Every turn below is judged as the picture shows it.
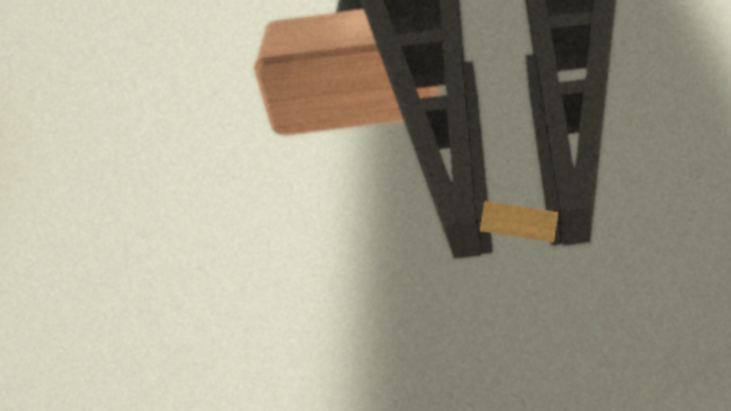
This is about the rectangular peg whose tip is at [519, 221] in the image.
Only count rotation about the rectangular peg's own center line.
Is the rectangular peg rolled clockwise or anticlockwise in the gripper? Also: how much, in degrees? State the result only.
clockwise, 15.6°
